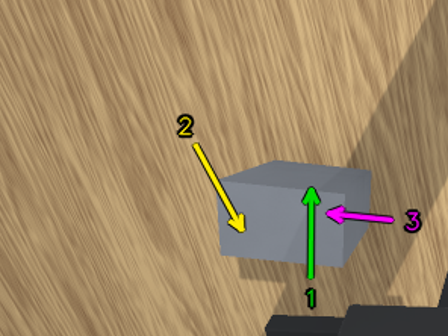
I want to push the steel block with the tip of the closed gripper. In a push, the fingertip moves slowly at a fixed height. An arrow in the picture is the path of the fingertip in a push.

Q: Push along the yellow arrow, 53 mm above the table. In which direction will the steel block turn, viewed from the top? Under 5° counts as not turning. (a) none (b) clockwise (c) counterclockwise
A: c
